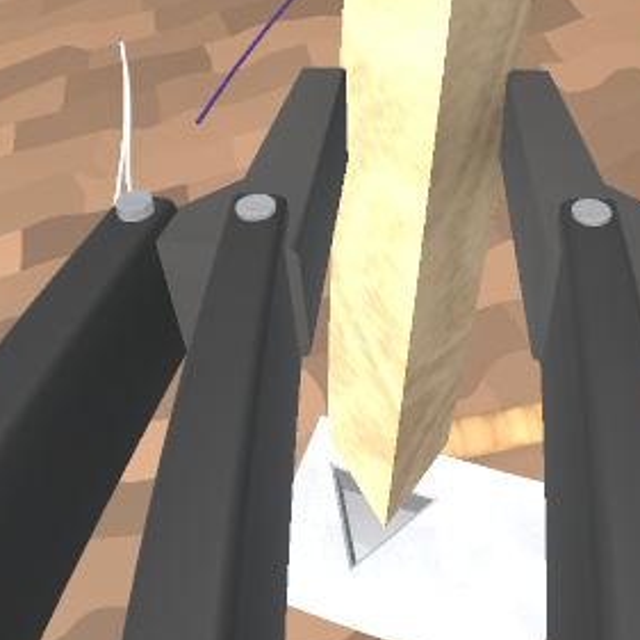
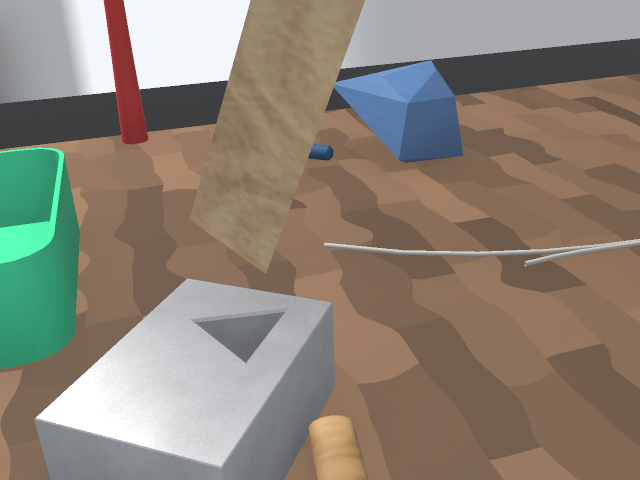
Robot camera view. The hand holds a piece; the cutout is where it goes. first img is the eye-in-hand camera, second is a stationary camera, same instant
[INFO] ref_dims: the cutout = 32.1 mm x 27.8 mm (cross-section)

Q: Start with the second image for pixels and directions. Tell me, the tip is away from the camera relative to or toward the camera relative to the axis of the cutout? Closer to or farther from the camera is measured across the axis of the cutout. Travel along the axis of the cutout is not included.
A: toward
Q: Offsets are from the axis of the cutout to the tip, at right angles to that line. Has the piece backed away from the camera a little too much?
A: No
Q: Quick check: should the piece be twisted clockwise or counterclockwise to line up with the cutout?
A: clockwise
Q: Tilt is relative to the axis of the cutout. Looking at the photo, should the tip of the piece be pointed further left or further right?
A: It should be pointed further right.
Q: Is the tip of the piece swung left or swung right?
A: It's swung left.
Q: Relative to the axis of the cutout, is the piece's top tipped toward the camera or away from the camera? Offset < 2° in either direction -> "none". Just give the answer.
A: toward
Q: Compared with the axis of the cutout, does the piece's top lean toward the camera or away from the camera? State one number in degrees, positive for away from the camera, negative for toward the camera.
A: -9
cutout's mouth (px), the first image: (373, 510)
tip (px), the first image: (386, 467)
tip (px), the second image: (245, 237)
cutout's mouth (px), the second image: (241, 328)
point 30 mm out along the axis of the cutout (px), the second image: (234, 251)
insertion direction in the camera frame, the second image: [0.03, 0.90, 0.44]
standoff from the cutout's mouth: 37.3 mm
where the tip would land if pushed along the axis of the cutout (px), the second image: (253, 336)
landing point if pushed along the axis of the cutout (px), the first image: (389, 495)
